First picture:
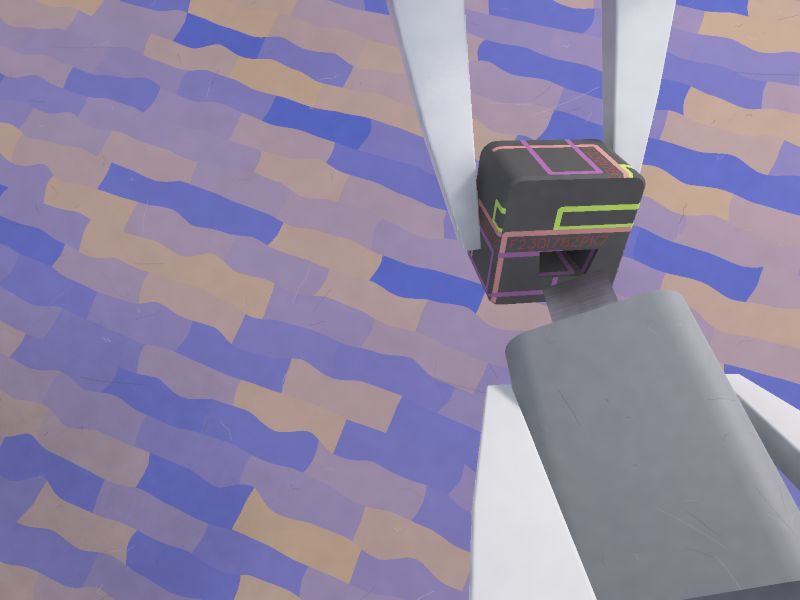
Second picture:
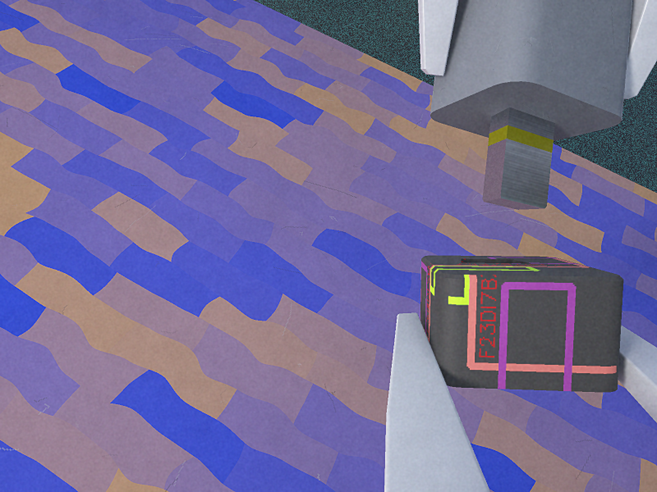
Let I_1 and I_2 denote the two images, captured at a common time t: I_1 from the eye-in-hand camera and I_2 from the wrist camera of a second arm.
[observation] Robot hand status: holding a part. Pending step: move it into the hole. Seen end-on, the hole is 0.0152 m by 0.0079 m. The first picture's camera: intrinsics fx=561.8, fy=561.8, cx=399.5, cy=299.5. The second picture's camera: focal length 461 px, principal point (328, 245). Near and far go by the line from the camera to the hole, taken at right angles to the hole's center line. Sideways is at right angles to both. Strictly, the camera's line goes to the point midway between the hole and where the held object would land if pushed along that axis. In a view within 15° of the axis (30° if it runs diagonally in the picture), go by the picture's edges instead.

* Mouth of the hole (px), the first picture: (565, 264)
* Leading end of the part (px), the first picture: (575, 287)
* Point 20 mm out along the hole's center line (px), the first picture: (601, 314)
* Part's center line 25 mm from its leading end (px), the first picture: (609, 378)
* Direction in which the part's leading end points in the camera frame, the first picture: [-0.04, -0.72, 0.70]
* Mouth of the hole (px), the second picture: (491, 261)
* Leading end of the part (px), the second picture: (512, 204)
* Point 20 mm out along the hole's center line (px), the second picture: (493, 173)
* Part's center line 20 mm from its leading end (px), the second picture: (520, 117)
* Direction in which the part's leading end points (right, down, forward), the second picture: [-0.12, 0.99, -0.06]
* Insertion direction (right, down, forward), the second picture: [0.00, 1.00, 0.09]
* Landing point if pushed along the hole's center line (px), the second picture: (509, 262)
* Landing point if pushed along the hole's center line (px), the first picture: (554, 256)
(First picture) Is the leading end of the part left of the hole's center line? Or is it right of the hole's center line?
Left
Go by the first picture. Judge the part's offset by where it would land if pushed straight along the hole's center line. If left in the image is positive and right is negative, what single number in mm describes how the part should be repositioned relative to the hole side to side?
-1.2 mm
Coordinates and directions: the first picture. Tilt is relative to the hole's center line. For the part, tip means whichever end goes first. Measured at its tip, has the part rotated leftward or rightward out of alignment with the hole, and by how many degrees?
Rightward, 10°
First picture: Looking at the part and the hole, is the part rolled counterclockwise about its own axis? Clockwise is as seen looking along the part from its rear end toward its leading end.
Yes
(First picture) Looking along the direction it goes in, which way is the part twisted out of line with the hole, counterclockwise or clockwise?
It's twisted 29° counterclockwise out of line.
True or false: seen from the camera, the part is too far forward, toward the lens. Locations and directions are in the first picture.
True
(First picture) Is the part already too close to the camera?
Yes
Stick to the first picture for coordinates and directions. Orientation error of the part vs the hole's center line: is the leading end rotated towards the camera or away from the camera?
Towards
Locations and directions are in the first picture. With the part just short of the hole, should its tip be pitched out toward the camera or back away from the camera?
Back away from the camera
